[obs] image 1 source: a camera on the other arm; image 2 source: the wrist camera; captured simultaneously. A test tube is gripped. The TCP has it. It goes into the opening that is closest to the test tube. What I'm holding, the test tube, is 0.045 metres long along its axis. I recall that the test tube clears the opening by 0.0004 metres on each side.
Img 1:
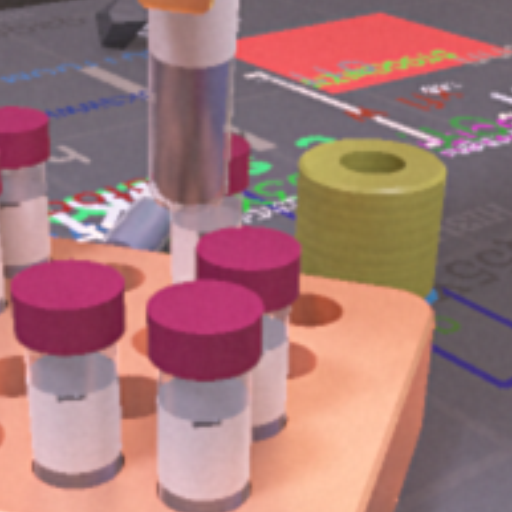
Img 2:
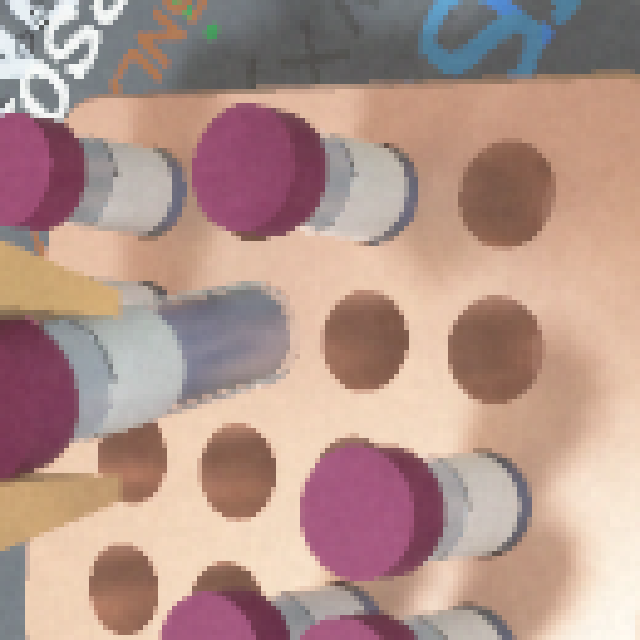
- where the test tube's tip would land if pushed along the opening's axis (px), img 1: [187, 343]
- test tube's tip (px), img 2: [258, 332]
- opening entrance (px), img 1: [170, 340]
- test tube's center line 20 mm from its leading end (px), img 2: [146, 361]
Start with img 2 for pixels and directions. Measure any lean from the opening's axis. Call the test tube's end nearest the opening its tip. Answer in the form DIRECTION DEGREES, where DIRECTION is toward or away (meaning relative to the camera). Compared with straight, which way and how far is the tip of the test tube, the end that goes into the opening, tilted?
away 5
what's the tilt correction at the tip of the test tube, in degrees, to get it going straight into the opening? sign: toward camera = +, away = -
+5°
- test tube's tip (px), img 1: [187, 193]
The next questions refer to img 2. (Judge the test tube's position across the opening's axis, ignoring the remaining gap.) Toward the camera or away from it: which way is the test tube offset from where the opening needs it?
Toward
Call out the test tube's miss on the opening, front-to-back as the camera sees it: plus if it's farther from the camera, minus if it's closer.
-2.8 mm
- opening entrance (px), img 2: [364, 341]
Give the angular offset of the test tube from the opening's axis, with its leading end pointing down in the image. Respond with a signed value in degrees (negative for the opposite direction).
-10
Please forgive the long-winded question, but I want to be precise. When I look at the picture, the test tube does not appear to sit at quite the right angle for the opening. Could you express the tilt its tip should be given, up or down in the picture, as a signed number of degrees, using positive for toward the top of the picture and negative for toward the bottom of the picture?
-10°
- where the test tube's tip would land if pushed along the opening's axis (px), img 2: [384, 341]
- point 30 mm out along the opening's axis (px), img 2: [201, 329]
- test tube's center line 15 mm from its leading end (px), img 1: [190, 96]
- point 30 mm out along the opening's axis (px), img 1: [168, 150]
